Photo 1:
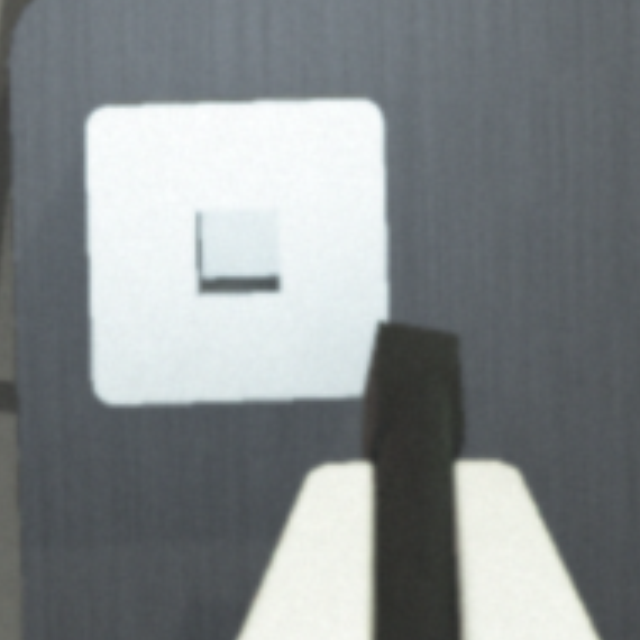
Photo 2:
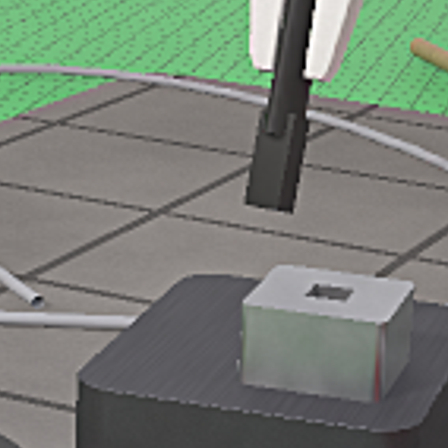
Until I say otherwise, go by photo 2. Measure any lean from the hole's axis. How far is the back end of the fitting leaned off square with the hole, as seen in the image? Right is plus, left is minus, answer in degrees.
7°

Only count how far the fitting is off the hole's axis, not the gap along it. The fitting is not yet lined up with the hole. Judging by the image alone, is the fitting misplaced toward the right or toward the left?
Toward the left

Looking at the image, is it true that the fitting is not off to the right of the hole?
Yes

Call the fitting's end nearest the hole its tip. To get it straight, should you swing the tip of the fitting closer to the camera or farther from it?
farther

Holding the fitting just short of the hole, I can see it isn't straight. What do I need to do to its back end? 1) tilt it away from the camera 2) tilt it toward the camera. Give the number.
2

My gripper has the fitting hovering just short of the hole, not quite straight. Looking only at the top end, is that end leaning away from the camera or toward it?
Away from the camera.

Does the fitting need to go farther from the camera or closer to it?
Closer to the camera, by 8.3 mm.
